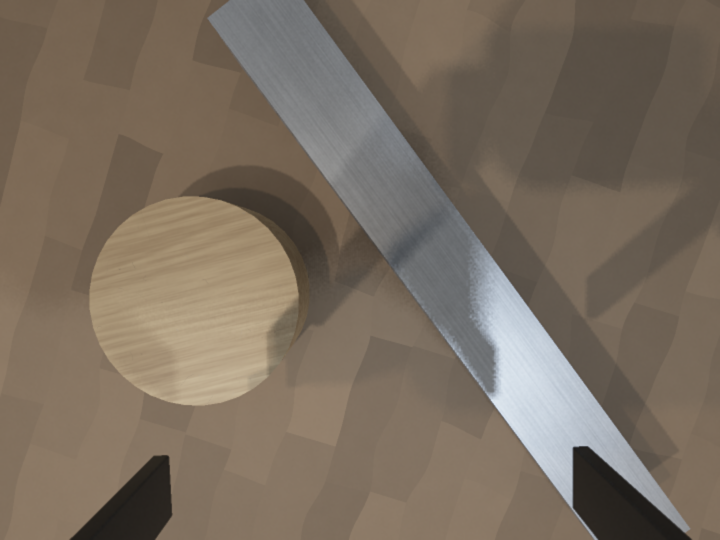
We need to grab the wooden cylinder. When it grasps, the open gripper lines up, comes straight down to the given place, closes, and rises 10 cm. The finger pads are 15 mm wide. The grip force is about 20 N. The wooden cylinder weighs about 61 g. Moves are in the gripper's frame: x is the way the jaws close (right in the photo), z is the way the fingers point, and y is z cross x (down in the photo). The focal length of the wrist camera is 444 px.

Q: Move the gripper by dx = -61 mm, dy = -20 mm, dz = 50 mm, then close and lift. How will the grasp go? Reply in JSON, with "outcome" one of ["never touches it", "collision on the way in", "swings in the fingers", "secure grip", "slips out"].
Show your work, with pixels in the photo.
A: Open fingertips: [55, 350] and [320, 344]
Their height above the table: 20 mm
Way in: clear.
The fingers overlap it by 8 mm from their tips.
Width at the pads: 63 mm
Once gripped, the pads press on it about 15° from head-on.
Weight: about 61 g
Center of mass: [209, 297], 16 mm horizontally from the middle of where it's gripped
The pads can hold that.
Answer: {"outcome": "secure grip"}

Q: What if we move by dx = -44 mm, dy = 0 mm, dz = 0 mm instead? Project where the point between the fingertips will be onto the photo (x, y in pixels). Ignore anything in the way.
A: [178, 483]

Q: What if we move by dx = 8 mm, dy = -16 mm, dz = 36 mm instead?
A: [392, 366]

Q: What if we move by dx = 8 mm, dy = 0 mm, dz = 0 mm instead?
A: [406, 479]

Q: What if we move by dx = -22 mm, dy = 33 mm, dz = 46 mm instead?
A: [306, 505]

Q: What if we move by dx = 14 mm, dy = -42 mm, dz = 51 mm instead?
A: [406, 277]

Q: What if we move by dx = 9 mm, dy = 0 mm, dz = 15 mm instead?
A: [402, 448]

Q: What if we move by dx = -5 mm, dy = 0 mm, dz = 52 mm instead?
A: [354, 401]

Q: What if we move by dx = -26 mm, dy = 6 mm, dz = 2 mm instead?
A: [259, 500]
